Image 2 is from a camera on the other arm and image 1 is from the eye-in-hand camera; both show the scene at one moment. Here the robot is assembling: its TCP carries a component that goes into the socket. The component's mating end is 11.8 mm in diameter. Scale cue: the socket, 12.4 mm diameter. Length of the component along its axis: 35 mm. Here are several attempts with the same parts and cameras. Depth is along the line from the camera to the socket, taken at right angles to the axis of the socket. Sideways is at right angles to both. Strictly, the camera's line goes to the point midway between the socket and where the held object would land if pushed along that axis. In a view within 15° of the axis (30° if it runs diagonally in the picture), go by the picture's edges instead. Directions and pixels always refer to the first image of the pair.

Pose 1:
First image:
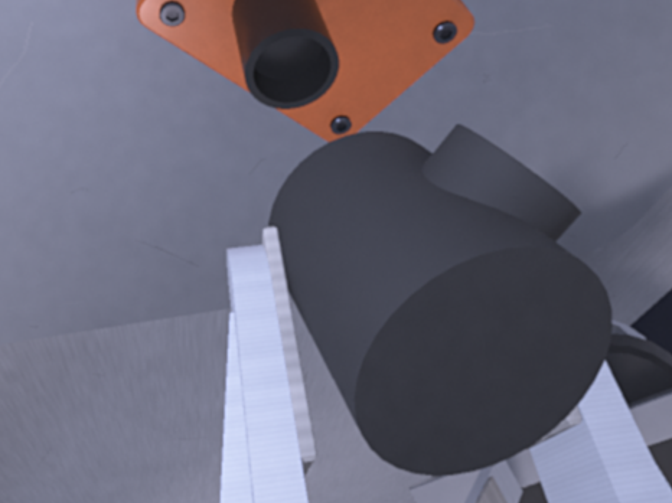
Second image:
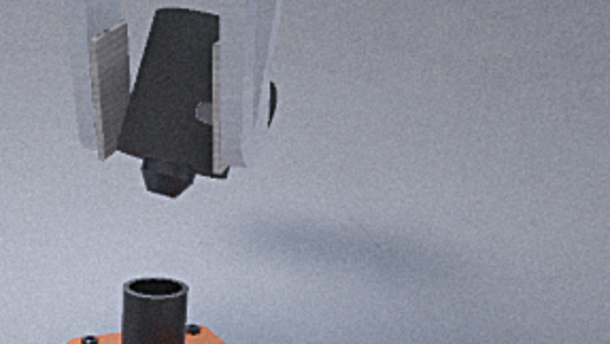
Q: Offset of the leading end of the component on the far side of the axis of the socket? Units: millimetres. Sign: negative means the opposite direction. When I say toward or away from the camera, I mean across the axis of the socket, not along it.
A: +6
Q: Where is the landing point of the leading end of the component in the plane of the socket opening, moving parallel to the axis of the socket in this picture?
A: (308, 99)
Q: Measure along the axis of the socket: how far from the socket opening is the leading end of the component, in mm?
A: 23 mm

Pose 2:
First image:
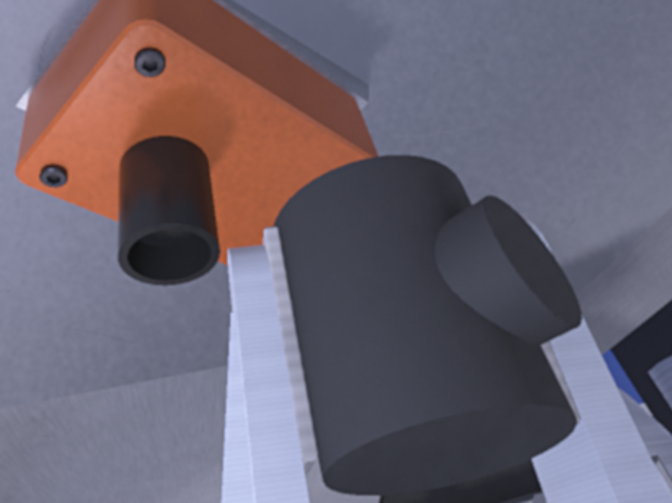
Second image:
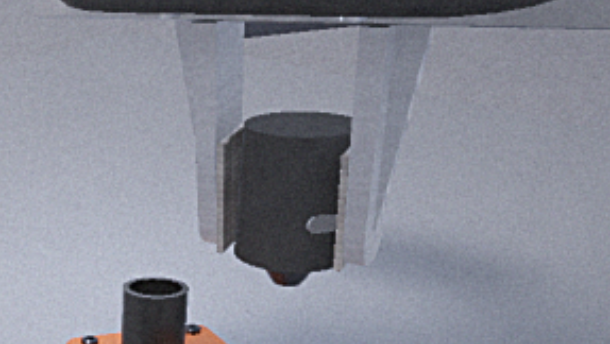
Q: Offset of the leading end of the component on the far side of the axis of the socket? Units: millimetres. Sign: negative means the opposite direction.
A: -11
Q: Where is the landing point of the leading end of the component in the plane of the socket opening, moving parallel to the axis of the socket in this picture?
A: (350, 172)
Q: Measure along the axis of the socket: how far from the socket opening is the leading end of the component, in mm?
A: 2 mm

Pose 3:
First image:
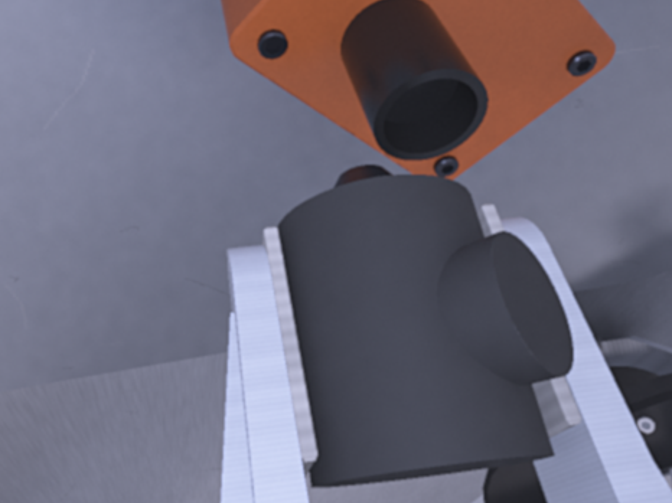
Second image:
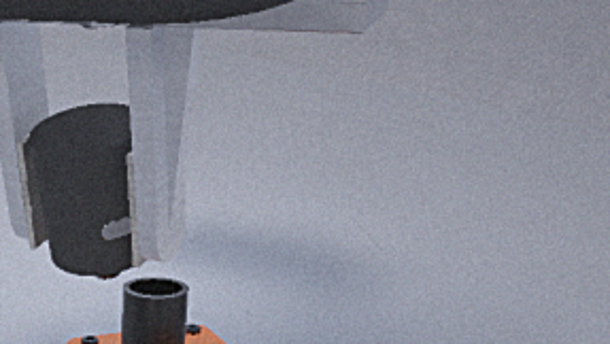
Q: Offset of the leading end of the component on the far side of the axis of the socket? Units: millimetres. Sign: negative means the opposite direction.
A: +1
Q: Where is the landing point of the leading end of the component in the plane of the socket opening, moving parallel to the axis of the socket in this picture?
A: (354, 158)
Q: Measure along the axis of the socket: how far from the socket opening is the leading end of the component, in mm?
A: 4 mm

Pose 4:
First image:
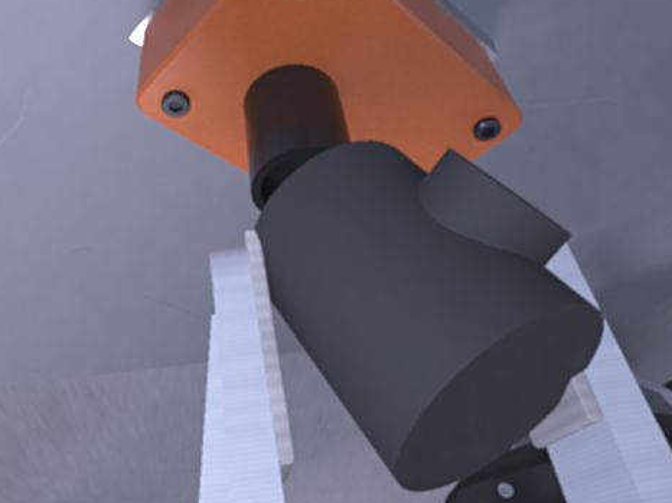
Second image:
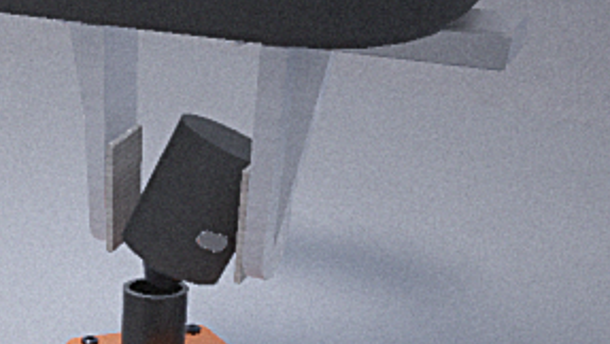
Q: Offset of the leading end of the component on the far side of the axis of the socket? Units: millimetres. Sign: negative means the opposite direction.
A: 0
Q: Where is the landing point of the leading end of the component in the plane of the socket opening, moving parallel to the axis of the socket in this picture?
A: (307, 187)
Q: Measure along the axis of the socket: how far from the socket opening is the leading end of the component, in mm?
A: 1 mm

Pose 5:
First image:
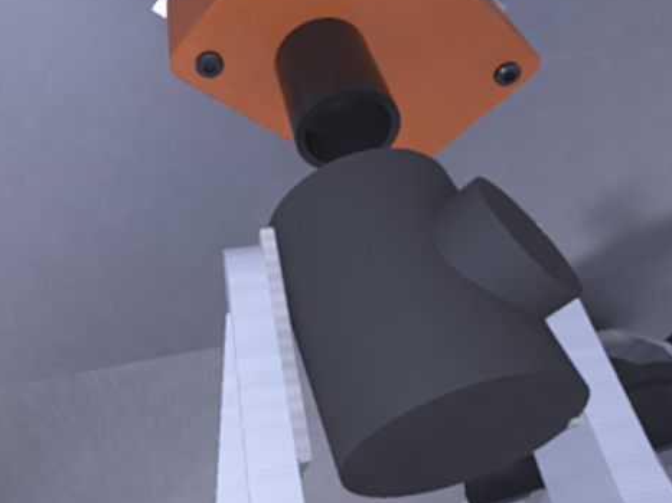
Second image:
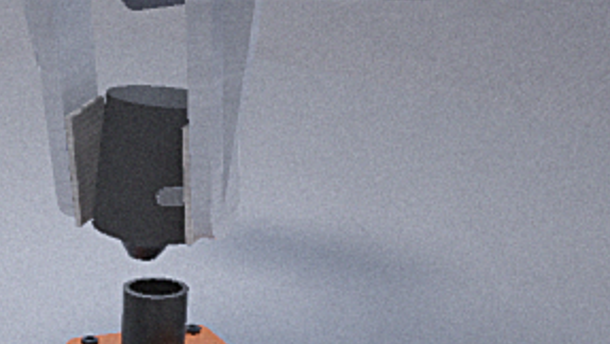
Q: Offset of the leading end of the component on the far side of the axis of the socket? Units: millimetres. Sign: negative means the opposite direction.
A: +2
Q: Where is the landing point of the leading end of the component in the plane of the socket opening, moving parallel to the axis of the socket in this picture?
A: (329, 148)
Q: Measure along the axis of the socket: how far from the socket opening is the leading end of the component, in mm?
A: 8 mm

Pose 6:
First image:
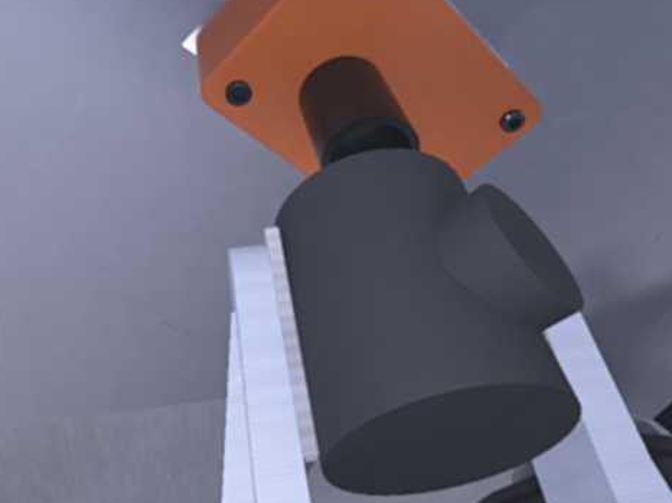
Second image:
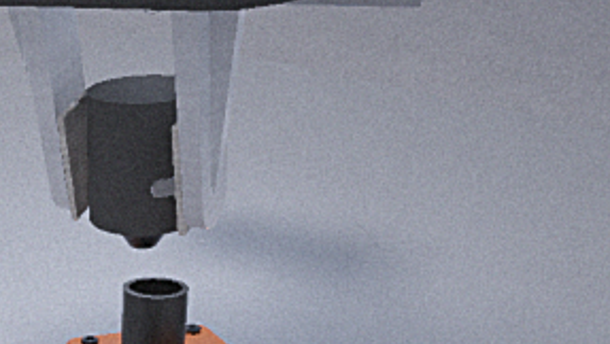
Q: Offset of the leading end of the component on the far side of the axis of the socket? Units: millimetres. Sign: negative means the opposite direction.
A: -4
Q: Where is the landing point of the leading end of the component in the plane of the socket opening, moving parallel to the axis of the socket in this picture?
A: (340, 146)
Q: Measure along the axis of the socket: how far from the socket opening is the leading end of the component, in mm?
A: 9 mm
